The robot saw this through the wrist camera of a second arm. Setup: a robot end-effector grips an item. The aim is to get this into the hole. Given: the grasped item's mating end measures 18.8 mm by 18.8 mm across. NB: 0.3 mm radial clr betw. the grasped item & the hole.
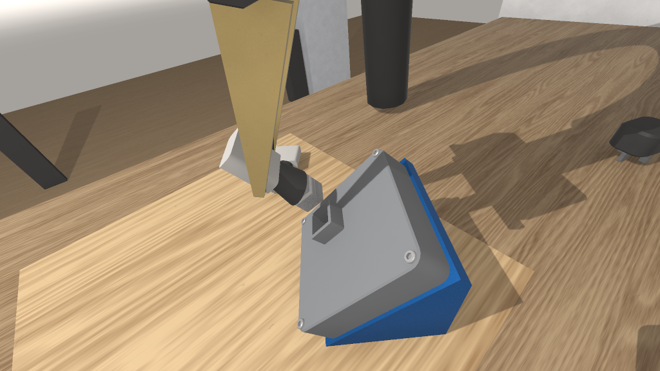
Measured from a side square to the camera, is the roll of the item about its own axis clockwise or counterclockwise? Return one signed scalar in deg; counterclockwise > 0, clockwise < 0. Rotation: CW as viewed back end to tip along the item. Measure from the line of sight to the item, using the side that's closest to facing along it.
-36
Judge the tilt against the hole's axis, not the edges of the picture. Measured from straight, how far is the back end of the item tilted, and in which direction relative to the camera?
6°, toward the camera
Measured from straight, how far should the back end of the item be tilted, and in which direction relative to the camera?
6°, away from the camera
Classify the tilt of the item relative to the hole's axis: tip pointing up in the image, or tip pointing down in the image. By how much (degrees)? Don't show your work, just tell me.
3° down
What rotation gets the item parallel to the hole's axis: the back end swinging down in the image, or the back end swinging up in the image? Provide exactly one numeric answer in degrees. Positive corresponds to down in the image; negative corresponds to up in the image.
+3
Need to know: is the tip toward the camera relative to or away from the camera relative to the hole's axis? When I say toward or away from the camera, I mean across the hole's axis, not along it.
away
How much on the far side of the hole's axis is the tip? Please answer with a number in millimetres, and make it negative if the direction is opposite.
+18.9
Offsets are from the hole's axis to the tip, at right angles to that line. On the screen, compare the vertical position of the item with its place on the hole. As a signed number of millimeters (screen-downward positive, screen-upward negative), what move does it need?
+12.9 mm
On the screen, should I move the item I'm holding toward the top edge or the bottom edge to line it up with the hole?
bottom
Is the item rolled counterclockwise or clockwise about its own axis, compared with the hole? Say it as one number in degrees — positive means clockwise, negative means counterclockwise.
0
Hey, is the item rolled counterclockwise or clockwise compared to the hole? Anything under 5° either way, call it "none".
none
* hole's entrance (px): (319, 218)
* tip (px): (315, 198)
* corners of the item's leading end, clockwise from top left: (307, 196), (322, 184), (323, 200), (308, 211)
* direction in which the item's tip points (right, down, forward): [0.70, 0.47, 0.54]
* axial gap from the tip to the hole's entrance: 2.5 mm
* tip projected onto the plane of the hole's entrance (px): (317, 199)
